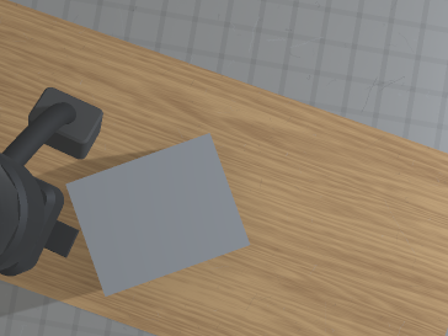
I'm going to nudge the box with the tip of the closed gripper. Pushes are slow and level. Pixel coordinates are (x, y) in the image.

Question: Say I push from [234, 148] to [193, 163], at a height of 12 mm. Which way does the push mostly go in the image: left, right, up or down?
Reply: left

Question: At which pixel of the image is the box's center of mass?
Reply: [157, 214]

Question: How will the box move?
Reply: It slides, and turns counterclockwise by about 15° (seen from above).
